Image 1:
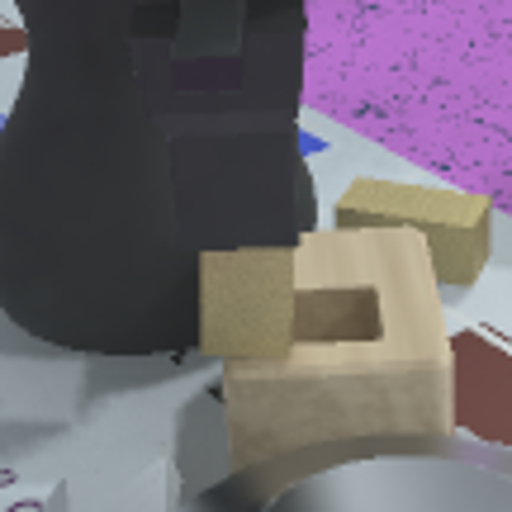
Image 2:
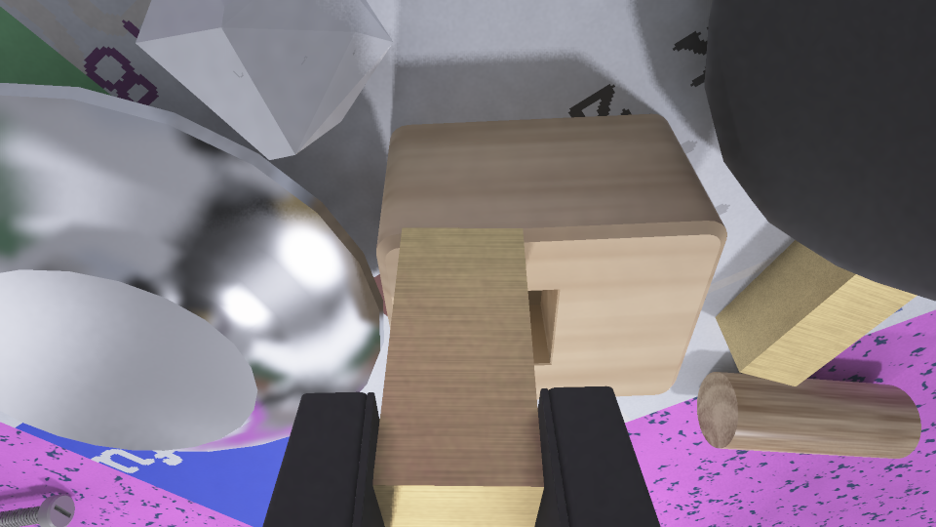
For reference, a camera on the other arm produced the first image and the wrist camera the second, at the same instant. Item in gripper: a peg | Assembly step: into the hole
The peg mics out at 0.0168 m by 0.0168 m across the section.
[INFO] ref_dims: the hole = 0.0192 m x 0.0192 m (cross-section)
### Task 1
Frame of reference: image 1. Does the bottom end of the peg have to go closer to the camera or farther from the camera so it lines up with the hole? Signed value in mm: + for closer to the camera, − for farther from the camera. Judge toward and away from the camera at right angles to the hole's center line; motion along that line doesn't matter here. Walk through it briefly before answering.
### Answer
Image 1: tip at (248, 329), hole at (331, 314)
Image 2: tip at (462, 268), hole at (497, 332)
Let g be the gap along the axis, d the offset away from image 1's camera, and s the offset to the right in image 1
s ≈ -16.4 mm
In image 1 it looks -2.4 mm out along the axis: 0.83 g + 0.55 d + 0.02 s = -2.4
In image 2 it looks -4.4 mm across the axis (right is positive): 1.0 d - 0.06 s = -4.4
Solving: g = 1.1 mm, d = -5.4 mm
=> -5.4
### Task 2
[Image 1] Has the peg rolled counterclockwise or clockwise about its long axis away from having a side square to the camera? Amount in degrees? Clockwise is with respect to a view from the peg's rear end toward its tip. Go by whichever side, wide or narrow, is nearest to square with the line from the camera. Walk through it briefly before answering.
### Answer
Across its tip, its midline runs from (204, 328) to (291, 330)
Square to the camera, that would run from (204, 329) to (291, 330)
So it's rolled about 1° clockwise
=> 1° clockwise
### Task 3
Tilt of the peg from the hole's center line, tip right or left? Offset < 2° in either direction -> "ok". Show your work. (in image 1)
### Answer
Tip at (248, 329)
10 mm back along its center line: (248, 287)
If it were straight, that would be at (245, 286)
The difference has a component of 3.8 px right
At about 5.23 px/mm, that's 3.8 / 5.23 = 0.7 mm
Its rear end leans asin(0.7 / 10) = 4° that way, so its tip points left
=> left
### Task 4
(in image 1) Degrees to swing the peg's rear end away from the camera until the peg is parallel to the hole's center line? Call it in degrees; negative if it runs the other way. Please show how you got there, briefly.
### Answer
Tip at (248, 329)
10 mm back along its center line: (248, 287)
If it were straight, that would be at (245, 286)
The difference has a component of 1.1 px closer to the camera
At about 2.8 px/mm, that's 1.1 / 2.8 = 0.4 mm
Its rear end leans asin(0.4 / 10) = 2° that way, so its tip points farther from the camera
=> 2
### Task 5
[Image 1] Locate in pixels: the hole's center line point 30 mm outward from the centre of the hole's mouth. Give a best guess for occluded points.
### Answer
(325, 180)
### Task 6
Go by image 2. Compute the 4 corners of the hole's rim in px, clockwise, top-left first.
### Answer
(437, 295), (558, 290), (550, 364), (444, 368)
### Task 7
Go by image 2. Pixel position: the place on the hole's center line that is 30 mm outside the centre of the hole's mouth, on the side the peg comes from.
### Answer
(512, 506)
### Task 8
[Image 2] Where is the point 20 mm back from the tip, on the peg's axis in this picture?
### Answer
(460, 386)
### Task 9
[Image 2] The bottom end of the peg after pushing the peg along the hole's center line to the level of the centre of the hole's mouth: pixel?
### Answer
(462, 263)
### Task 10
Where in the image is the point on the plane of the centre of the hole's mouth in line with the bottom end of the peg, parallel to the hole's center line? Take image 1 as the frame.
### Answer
(248, 334)
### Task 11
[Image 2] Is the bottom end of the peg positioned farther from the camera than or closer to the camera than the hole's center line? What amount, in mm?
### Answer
16.6 mm closer
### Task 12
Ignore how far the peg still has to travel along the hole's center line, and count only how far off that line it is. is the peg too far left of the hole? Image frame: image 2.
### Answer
yes
